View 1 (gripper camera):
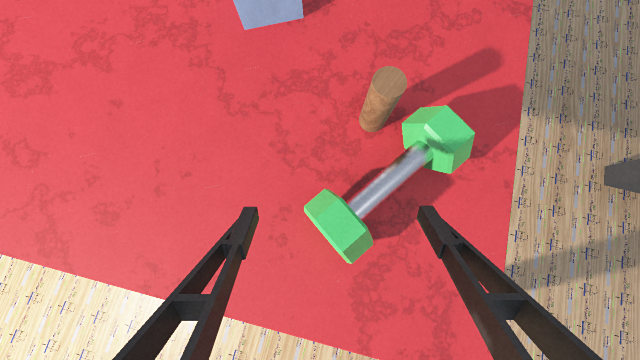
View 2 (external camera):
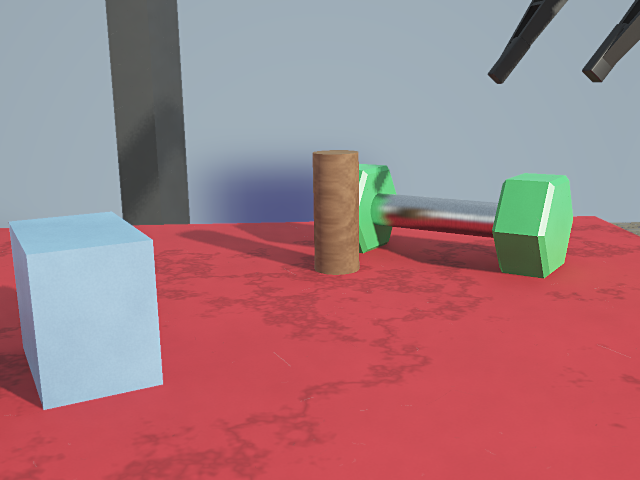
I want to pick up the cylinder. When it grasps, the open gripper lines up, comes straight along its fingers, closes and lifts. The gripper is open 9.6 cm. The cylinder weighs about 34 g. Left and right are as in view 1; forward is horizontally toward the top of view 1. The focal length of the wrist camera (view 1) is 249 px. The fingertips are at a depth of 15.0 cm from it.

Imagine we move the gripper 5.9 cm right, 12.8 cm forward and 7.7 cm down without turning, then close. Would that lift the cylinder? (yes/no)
yes
